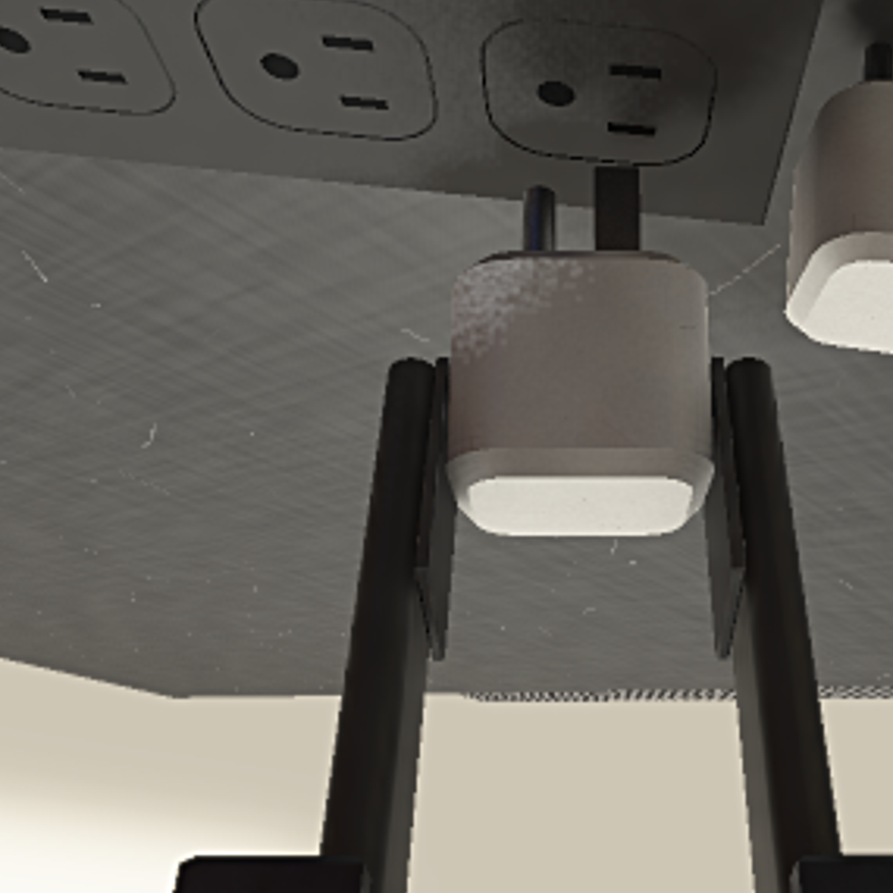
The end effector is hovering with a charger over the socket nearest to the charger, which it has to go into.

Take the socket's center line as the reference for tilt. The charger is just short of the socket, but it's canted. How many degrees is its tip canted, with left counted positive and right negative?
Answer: +7.1°

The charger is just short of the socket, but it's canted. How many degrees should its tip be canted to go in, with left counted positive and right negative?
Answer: -7.1°

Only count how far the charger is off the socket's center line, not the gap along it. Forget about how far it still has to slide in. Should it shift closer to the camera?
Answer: Yes

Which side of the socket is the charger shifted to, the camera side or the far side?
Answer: The far side, 9.4 mm.

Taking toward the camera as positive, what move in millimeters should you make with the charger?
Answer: 9.4 mm
